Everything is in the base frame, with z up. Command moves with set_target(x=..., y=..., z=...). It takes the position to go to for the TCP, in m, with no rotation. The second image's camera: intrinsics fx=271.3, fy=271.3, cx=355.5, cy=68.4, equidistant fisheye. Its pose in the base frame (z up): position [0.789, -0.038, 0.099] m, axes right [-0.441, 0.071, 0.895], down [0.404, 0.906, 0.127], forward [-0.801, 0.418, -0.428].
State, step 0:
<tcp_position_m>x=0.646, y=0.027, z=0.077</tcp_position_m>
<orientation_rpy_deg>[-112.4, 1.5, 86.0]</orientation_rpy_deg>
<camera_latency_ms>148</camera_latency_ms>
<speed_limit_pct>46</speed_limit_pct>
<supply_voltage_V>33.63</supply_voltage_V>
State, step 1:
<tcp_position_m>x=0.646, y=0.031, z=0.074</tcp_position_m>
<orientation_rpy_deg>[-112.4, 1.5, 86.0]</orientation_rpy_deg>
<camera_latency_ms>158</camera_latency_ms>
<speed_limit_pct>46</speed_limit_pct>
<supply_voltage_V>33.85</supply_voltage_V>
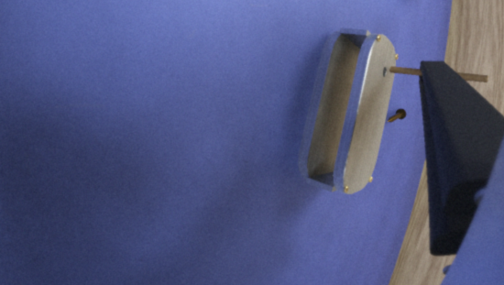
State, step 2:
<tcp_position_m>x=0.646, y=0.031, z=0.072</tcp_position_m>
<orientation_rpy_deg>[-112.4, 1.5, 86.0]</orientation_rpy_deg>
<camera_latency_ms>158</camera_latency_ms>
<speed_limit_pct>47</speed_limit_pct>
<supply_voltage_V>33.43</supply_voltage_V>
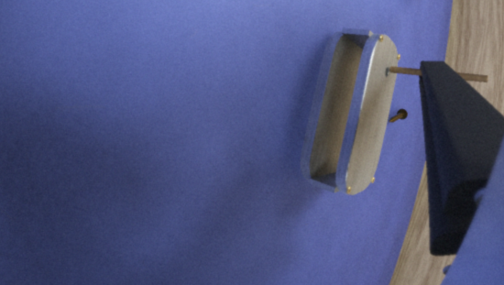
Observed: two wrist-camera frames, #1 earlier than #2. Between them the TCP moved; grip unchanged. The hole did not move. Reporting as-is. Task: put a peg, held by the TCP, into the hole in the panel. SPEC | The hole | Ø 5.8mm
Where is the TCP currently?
x=0.646, y=0.031, z=0.072
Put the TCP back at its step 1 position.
set_target(x=0.646, y=0.031, z=0.074)
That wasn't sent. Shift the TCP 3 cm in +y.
set_target(x=0.646, y=0.061, z=0.072)
